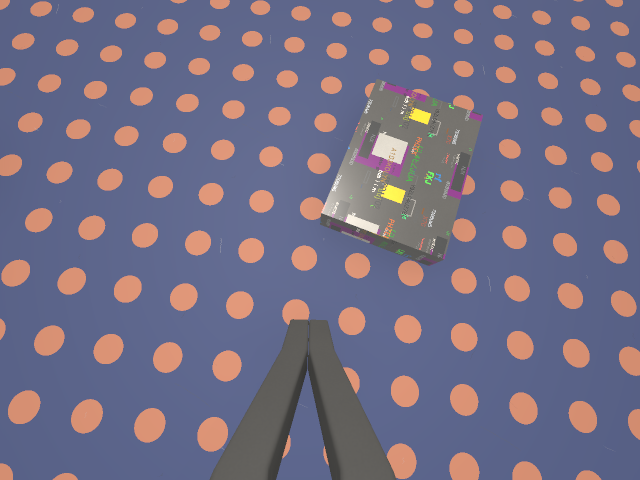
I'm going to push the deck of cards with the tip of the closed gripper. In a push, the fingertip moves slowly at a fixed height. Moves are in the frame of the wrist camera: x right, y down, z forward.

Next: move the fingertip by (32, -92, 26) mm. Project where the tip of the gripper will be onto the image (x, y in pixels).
(365, 159)

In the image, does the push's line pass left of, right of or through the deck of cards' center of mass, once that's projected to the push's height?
Left of it

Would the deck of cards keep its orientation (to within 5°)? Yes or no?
No
